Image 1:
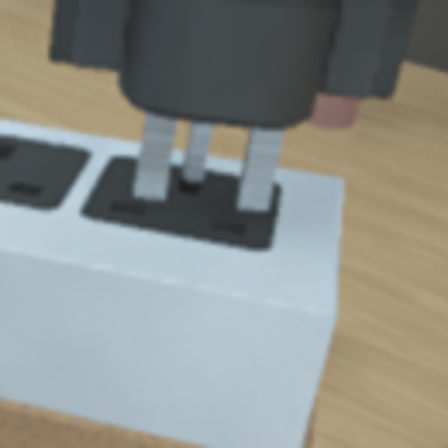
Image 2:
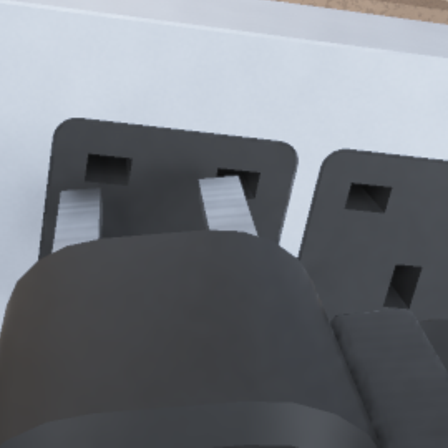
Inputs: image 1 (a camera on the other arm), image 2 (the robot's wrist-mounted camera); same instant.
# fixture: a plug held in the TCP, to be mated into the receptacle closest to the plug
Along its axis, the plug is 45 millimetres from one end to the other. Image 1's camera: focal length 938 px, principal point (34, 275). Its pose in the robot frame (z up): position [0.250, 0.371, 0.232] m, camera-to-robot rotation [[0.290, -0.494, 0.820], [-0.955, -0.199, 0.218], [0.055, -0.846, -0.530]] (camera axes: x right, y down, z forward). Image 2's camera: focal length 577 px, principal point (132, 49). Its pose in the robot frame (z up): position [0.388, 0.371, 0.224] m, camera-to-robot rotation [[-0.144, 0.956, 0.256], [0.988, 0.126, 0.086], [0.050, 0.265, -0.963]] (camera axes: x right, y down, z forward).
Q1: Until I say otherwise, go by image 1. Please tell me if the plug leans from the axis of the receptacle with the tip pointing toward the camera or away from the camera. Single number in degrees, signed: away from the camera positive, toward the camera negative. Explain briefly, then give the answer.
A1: If it were straight, the plug would be seen about 64° from end-on
It's seen about 72° from end-on
Its tail end leans 72 - 64 = 8° away from the camera, so its tip points toward the camera
Answer: -8

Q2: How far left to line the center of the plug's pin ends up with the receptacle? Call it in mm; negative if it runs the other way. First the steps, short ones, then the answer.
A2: Tip at (195, 187), receptacle at (184, 198)
Gap along the axis ≈ 2.9 mm
Pushed straight in, it lands at (193, 199)
Its miss has a component of 8.7 px right
Scale that way ≈ 4.49 px/mm
Offset = 8.7 / 4.49 = 1.9 mm
Answer: 1.9

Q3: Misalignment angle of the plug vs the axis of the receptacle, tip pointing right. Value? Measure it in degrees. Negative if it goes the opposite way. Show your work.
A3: Tip at (195, 187)
30 mm back along its center line: (219, 53)
If it were straight, that would be at (216, 57)
The difference has a component of 2.4 px right
At about 4.86 px/mm, that's 2.4 / 4.86 = 0.5 mm
Its tail end leans asin(0.5 / 30) = 1° that way, so its tip points left
Answer: -1

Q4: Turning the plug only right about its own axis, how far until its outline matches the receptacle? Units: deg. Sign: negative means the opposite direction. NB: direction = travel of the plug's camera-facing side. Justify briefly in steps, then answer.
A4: Across its tip, its midline runs from (132, 180) to (258, 194)
Matched to the receptacle, that would run from (133, 176) to (258, 199)
So it's rolled about 13° right
Answer: -13
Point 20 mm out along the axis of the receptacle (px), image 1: (197, 115)
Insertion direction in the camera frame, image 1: [-0.06, 0.85, 0.53]
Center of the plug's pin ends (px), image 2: (154, 238)
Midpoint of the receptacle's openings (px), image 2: (164, 226)
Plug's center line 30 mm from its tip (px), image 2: (169, 410)
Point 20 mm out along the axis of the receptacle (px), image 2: (178, 306)
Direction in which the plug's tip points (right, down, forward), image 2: [-0.03, -0.39, 0.92]
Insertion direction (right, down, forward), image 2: [-0.05, -0.27, 0.96]
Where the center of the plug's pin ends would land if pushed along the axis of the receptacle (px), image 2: (152, 228)

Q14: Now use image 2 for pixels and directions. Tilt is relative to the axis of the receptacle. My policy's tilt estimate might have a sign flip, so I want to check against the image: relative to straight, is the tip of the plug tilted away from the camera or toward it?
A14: The tip is tilted toward the camera.

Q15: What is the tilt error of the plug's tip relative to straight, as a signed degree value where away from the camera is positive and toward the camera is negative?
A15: -7°

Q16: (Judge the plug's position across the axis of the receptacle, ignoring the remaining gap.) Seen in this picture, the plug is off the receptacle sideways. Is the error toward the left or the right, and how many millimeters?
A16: Toward the left, 2.0 mm

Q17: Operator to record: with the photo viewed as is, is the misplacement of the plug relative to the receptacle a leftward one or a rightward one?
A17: Leftward
